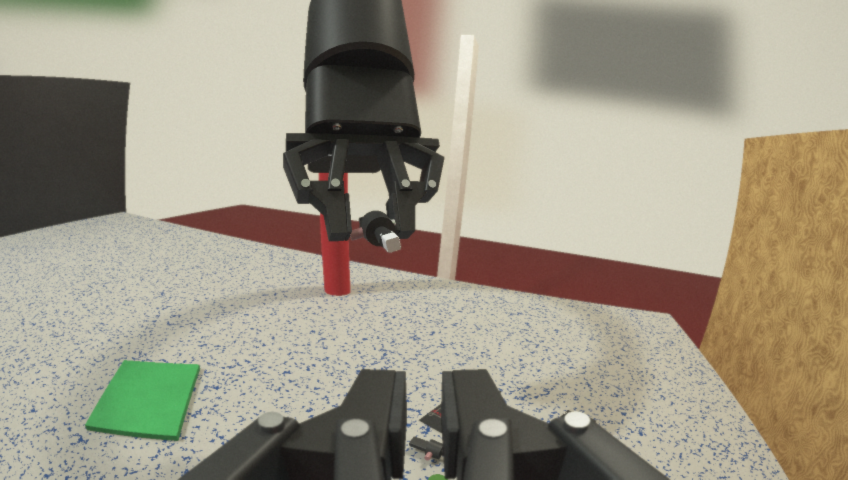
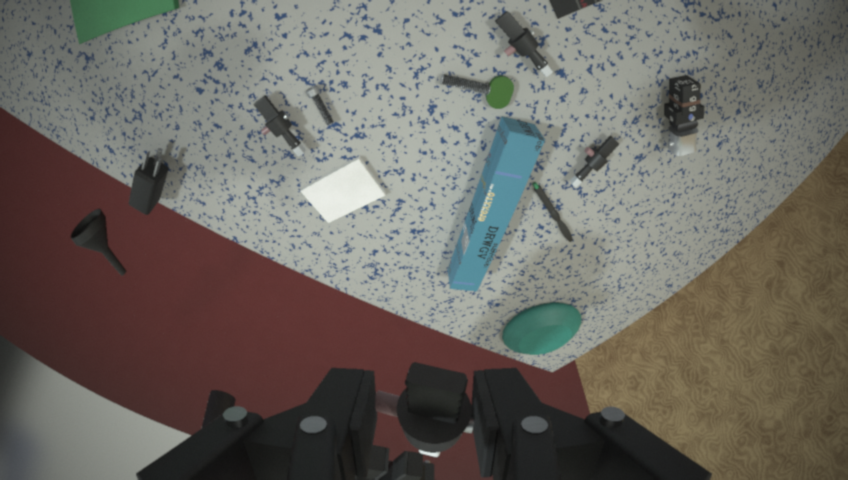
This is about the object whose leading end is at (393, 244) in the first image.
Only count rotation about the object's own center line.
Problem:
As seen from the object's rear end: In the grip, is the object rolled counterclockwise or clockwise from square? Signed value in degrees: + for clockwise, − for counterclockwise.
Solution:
15
